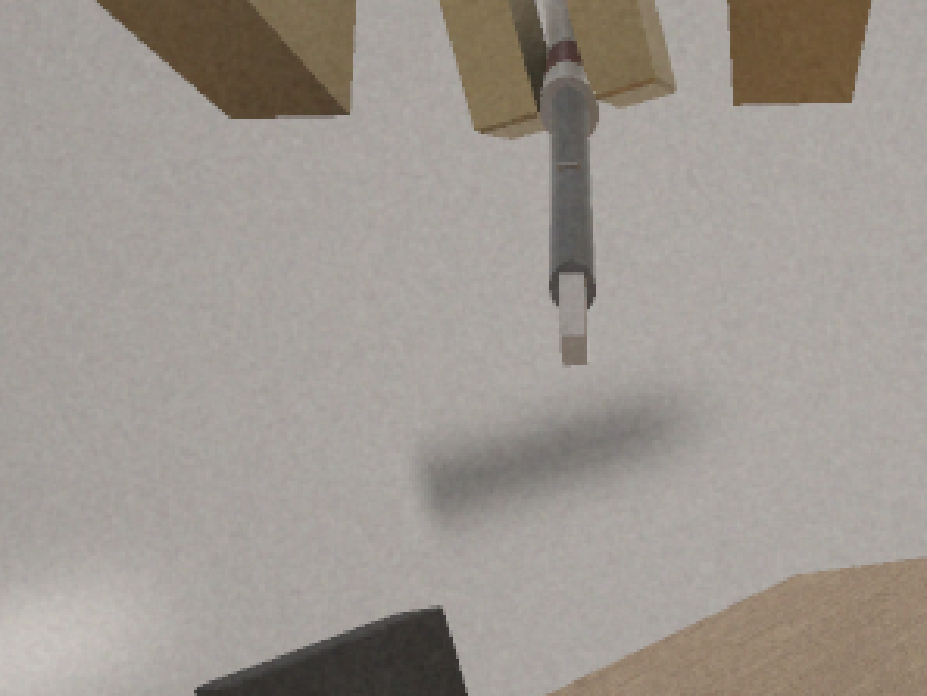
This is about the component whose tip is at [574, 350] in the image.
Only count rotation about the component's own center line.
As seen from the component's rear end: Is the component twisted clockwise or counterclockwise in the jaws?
Counterclockwise
